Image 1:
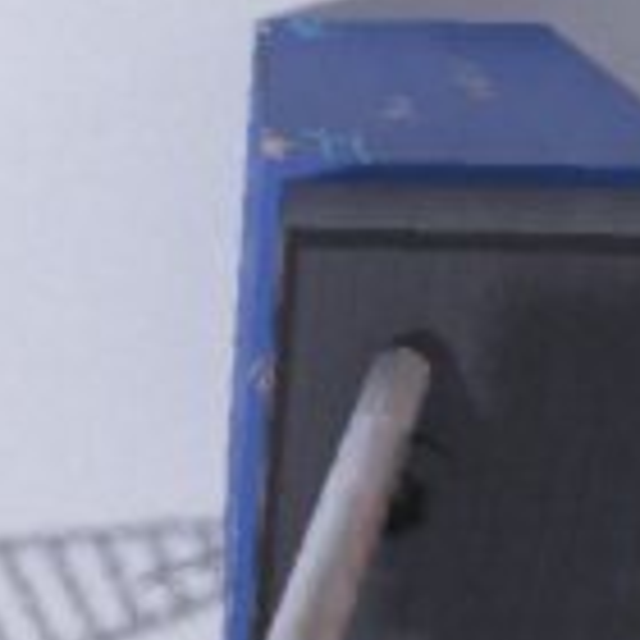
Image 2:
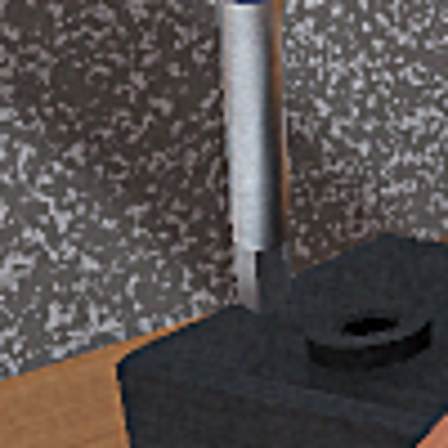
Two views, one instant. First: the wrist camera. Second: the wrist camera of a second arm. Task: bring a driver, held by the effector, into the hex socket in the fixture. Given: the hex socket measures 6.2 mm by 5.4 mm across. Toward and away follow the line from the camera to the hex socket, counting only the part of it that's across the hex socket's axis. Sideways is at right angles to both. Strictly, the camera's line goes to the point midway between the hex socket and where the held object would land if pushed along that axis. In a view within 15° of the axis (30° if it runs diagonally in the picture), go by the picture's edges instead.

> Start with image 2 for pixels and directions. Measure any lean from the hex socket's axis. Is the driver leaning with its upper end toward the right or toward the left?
Its upper end is leaning toward the right.
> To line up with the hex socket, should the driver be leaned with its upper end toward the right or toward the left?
Its upper end should be leaned toward the left.
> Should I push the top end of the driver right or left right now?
Left
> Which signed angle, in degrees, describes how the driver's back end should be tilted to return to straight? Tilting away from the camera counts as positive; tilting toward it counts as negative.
+25°
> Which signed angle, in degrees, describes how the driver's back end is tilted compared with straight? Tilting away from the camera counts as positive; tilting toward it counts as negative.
-25°
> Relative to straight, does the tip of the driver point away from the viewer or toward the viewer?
away
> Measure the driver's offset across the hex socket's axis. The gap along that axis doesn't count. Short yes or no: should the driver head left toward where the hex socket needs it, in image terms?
No
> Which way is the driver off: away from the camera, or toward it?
away
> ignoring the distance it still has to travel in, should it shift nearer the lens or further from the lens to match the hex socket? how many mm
nearer the lens, 8.8 mm
